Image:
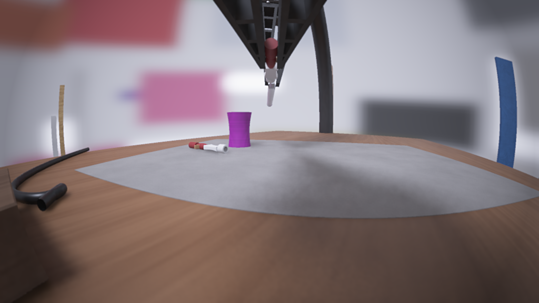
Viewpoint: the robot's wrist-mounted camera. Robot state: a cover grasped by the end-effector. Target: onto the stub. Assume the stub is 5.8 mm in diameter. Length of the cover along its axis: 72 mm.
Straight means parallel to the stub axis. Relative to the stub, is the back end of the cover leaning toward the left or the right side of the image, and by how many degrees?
Toward the left side, 1.7 degrees

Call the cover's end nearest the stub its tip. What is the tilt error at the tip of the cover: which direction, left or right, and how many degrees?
Right, 1.7°
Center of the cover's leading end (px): x=270, y=78
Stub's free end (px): x=272, y=81
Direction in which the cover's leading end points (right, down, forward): [0.00, -0.03, 1.00]
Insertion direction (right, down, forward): [-0.03, -0.03, 1.00]

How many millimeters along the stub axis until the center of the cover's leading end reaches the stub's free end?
Unclear at this size: probably 0 to 22 mm. A closer look would help.
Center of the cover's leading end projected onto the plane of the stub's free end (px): x=270, y=82
